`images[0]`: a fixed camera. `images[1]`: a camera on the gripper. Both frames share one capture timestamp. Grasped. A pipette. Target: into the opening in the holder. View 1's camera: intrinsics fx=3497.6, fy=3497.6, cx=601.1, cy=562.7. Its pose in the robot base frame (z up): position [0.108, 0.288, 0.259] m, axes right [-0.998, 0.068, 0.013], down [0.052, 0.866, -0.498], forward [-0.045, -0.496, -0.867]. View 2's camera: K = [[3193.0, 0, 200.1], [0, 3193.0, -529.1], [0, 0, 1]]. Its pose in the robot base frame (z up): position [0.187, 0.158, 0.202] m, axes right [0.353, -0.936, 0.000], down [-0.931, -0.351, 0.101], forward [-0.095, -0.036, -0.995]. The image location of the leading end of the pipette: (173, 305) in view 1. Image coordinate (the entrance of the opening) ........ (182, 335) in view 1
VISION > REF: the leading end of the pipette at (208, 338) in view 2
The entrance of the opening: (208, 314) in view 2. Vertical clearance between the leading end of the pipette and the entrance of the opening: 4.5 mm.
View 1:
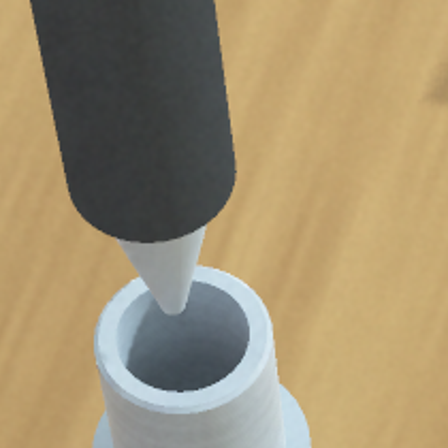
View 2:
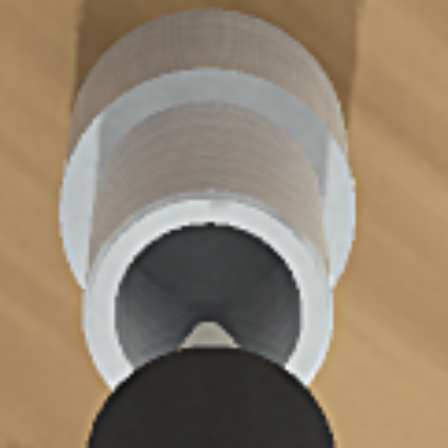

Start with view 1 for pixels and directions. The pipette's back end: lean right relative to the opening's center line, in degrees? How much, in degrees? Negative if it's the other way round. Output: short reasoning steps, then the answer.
Tip at (173, 305)
30 mm back along its center line: (133, 61)
If it were straight, that would be at (133, 62)
The difference has a component of 0.1 px left
At about 14.46 px/mm, that's 0.1 / 14.46 = 0.0 mm
Its back end leans asin(0.0 / 30) = 0° that way
Final answer: 0
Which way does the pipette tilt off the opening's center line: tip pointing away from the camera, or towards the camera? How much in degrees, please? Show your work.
If it were straight, the pipette would be seen about 35° from end-on
It's seen about 35° from end-on
Its back end leans 35 - 35 = 0°
Final answer: 0°
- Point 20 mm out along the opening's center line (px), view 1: (158, 184)
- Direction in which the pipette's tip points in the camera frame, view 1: [-0.01, 0.50, 0.87]
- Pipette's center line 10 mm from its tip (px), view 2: (210, 411)
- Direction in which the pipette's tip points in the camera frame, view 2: [0.00, -0.10, 0.99]
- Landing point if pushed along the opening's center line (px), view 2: (208, 308)
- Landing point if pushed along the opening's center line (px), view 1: (178, 337)
